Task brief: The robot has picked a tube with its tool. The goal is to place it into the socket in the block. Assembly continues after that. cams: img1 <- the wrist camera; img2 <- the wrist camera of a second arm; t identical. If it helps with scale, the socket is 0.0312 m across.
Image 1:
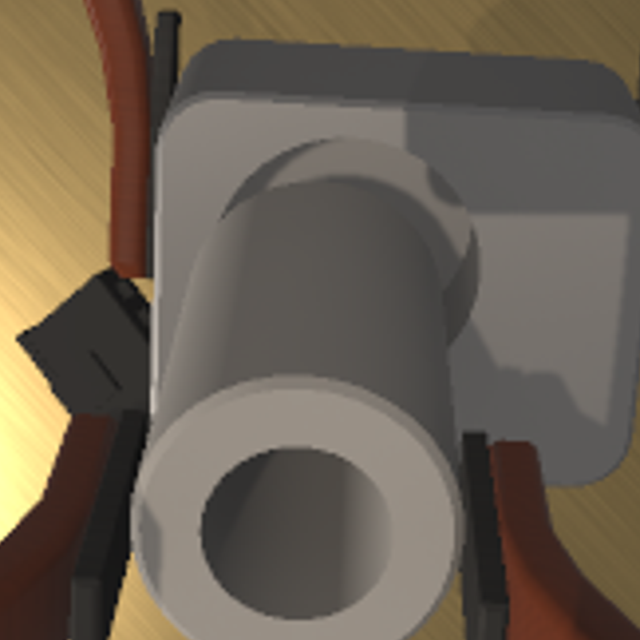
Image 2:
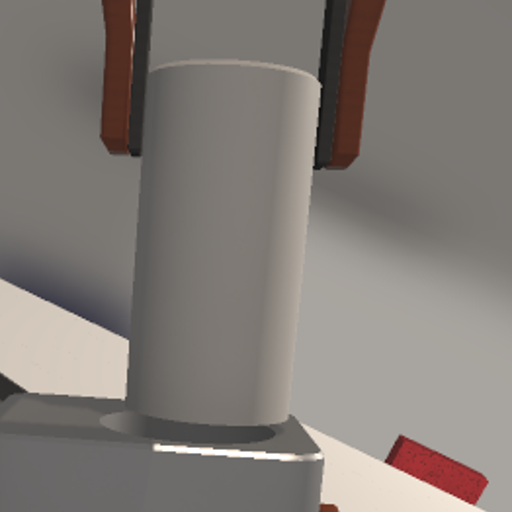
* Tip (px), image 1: (315, 303)
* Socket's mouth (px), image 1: (345, 268)
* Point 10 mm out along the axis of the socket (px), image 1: (344, 298)
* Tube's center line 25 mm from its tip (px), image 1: (308, 389)
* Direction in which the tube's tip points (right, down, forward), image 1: [0.01, -0.36, 0.93]
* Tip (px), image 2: (206, 410)
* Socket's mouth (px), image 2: (187, 425)
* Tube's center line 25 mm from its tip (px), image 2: (217, 269)
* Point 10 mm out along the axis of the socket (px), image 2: (191, 369)
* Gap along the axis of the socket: 2.4 mm
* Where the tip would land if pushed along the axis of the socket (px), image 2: (205, 423)
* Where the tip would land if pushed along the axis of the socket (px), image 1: (316, 295)

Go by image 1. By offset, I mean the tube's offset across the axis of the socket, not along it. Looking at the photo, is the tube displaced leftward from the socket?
Yes

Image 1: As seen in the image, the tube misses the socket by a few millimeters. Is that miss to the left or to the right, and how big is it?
To the left, 3.3 mm

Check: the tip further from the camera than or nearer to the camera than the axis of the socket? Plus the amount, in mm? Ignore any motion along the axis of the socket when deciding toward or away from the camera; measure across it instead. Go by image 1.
3.6 mm further

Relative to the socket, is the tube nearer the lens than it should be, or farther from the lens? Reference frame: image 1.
Farther

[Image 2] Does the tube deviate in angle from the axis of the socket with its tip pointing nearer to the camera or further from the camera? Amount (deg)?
0.0°
